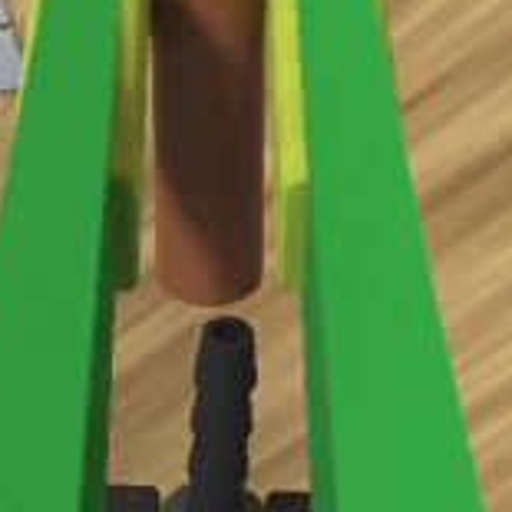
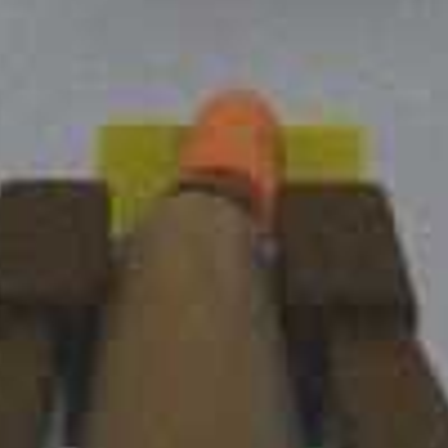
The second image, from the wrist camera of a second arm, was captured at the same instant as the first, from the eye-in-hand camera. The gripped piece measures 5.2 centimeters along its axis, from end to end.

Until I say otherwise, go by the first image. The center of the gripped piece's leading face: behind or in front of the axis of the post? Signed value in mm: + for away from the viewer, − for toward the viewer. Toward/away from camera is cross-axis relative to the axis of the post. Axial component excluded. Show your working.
Leading end at (209, 275), post at (228, 332)
Gap along the axis ≈ 10.3 mm
Pushed straight on, it lands at (204, 350)
Its miss has a component of 19.6 px toward the viewer
Scale that way ≈ 5.73 px/mm
Offset = 19.6 / 5.73 = 3.4 mm
Answer: -3.4
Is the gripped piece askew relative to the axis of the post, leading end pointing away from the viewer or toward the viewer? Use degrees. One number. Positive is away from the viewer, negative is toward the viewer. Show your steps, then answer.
If it were straight, the gripped piece would be seen about 53° from end-on
It's seen about 54° from end-on
Its tail end leans 54 - 53 = 1° away from the viewer, so its leading end points toward the viewer
Answer: -1
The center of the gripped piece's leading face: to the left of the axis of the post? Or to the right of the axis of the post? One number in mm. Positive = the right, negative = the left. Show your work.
Leading end at (209, 275), post at (228, 332)
Gap along the axis ≈ 10.3 mm
Pushed straight on, it lands at (204, 350)
Its miss has a component of 22.3 px to the left
Scale that way ≈ 8.86 px/mm
Offset = 22.3 / 8.86 = 2.5 mm
Answer: -2.5
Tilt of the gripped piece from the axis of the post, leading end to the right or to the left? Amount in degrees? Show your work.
Leading end at (209, 275)
30 mm back along its center line: (208, 34)
If it were straight, that would be at (226, 38)
The difference has a component of 17.8 px to the left
At about 9.85 px/mm, that's 17.8 / 9.85 = 1.8 mm
Its tail end leans asin(1.8 / 30) = 3° that way, so its leading end points to the right
Answer: 3 degrees right
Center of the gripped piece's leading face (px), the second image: (218, 219)
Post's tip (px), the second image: (192, 206)
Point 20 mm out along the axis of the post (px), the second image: (192, 172)
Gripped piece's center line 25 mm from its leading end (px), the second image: (227, 172)
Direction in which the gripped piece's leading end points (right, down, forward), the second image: [-0.07, 0.06, -1.00]
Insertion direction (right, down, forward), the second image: [-0.01, 0.03, -1.00]
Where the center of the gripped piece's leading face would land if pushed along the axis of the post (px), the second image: (219, 239)
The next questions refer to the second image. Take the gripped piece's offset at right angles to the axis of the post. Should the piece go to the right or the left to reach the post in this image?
The left
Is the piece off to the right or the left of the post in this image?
The right
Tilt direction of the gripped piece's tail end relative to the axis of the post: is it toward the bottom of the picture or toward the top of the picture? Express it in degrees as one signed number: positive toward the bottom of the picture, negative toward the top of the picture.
-1
